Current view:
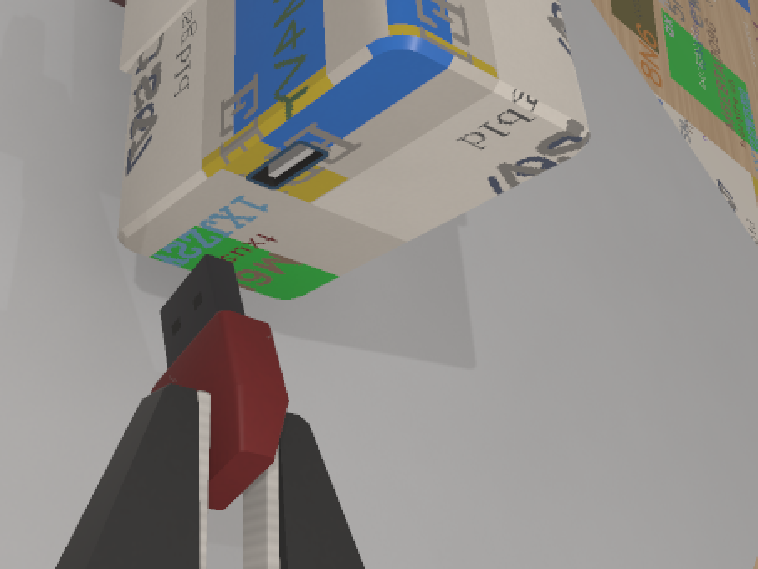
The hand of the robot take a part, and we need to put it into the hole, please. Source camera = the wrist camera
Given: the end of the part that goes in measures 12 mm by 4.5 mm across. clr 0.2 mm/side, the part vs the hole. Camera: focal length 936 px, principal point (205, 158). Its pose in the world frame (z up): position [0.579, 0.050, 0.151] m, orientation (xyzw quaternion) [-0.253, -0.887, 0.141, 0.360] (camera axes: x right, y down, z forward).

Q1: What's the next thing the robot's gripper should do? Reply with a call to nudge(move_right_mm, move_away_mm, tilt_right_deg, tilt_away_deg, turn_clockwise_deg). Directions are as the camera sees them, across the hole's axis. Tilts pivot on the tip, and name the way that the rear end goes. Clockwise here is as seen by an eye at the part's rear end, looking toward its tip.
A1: nudge(12.9, 8.3, -10, 18, 1)
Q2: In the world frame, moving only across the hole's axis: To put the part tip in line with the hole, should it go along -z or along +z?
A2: +z
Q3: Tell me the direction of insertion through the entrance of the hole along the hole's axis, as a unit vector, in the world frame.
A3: [-0.69, -0.72, 0.00]
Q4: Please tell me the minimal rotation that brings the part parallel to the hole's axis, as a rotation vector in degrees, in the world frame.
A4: [-15, 14, 2]
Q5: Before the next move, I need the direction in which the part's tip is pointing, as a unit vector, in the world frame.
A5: [-0.68, -0.65, -0.35]
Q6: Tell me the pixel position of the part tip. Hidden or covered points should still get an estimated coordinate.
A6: (195, 286)
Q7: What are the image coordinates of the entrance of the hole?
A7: (286, 166)
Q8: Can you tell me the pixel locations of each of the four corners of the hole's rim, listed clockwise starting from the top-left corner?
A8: (249, 177), (299, 143), (324, 153), (274, 187)
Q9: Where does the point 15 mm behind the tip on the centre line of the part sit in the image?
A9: (212, 376)
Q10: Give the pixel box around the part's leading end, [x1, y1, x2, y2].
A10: [158, 252, 234, 318]
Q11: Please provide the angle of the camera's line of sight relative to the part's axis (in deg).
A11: 47
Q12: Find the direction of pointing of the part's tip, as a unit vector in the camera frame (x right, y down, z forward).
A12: [-0.14, -0.62, 0.77]
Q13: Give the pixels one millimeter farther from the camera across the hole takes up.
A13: 3.5
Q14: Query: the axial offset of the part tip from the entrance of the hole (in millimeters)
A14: 24.4
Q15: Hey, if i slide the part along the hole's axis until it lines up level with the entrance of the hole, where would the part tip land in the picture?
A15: (201, 135)
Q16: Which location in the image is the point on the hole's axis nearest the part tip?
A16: (289, 312)
